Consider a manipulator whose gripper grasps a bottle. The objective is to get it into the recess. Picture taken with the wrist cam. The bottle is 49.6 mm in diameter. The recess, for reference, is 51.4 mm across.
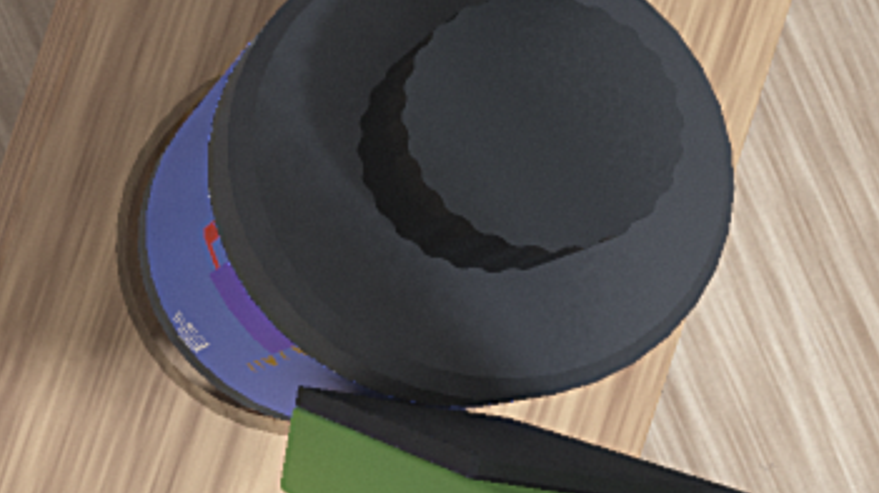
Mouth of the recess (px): (308, 244)
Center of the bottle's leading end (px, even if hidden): (317, 248)
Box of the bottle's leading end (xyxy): [151, 91, 488, 413]
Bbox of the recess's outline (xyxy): [130, 67, 486, 422]
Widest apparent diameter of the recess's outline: 358 px
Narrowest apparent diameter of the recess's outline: 353 px
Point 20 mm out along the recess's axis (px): (369, 246)
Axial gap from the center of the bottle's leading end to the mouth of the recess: 0.70 cm
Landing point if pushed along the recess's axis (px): (297, 247)
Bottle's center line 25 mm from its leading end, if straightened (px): (401, 251)

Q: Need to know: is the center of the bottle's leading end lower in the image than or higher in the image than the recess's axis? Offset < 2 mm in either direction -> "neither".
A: neither

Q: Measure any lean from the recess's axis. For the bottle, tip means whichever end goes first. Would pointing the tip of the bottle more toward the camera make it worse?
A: No

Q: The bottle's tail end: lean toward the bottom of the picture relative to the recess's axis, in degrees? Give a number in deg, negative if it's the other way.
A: -11

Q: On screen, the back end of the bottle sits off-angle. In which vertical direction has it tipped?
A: Up

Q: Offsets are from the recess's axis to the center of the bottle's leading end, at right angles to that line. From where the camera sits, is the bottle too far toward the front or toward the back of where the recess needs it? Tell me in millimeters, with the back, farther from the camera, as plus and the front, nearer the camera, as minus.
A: -1.5 mm

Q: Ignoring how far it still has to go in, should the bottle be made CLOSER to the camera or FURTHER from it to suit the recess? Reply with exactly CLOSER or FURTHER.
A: FURTHER
